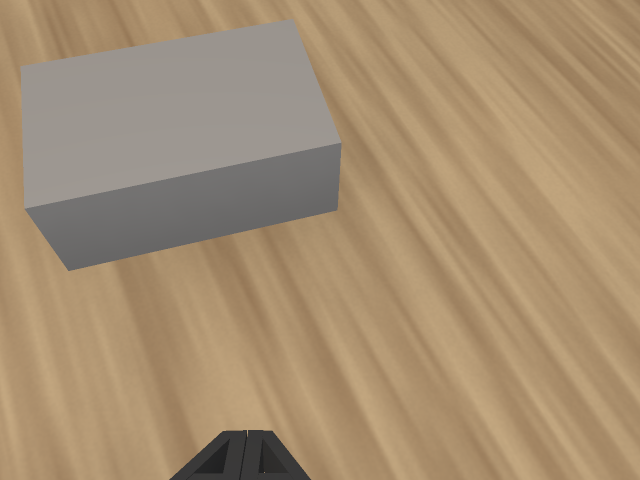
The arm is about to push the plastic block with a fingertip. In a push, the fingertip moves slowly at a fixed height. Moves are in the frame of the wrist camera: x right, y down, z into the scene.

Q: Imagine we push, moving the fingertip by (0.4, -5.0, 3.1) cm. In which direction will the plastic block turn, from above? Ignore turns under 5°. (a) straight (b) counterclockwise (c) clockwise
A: b

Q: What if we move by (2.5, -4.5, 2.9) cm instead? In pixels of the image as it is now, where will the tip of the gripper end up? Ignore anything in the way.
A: (385, 177)
